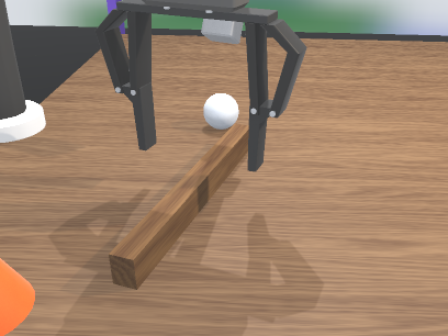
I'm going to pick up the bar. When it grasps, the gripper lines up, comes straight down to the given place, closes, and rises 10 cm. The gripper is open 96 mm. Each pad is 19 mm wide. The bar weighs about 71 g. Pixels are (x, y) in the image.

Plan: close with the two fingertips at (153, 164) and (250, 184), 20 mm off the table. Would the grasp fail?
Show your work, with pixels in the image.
Way in: clear.
The fingers overlap it by 6 mm from their tips.
Width at the pads: 18 mm
Once gripped, the pads press on it head-on.
Weight: about 71 g
Center of mass: (197, 188), 13 mm horizontally from the middle of where it's gripped
The pads can hold that.
Answer: No
